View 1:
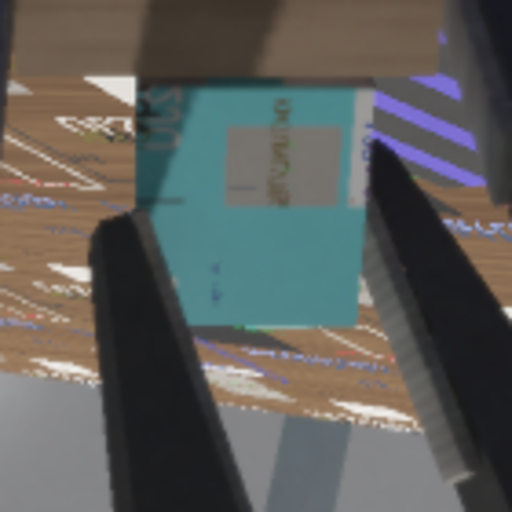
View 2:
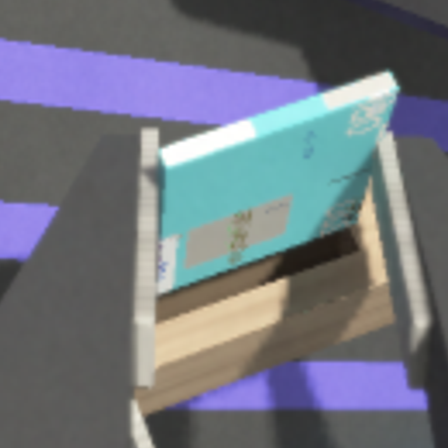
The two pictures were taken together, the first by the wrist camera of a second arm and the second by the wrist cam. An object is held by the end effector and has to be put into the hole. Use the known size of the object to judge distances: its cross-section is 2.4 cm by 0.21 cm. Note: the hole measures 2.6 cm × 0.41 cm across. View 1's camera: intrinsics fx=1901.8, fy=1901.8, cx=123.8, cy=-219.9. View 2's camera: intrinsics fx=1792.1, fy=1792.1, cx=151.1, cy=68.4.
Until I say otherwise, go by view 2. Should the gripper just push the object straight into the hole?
Yes. It's lined up and straight, so guide it straight in.
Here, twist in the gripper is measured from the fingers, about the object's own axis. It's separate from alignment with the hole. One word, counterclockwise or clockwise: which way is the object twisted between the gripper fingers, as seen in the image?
counterclockwise
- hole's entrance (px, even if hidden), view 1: (259, 37)
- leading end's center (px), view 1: (254, 81)
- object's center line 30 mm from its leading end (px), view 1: (245, 306)
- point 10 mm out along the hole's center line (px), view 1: (256, 118)
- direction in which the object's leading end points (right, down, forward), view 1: [0.00, -0.88, -0.47]
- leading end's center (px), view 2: (254, 251)
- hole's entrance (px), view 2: (248, 272)
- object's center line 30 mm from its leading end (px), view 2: (277, 127)
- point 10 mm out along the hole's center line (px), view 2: (255, 237)
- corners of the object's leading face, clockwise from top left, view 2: (149, 278), (349, 207), (356, 223), (156, 295)
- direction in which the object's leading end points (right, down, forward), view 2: [-0.03, 0.48, 0.87]
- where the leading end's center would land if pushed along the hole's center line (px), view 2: (250, 270)
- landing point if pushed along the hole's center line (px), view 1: (256, 36)
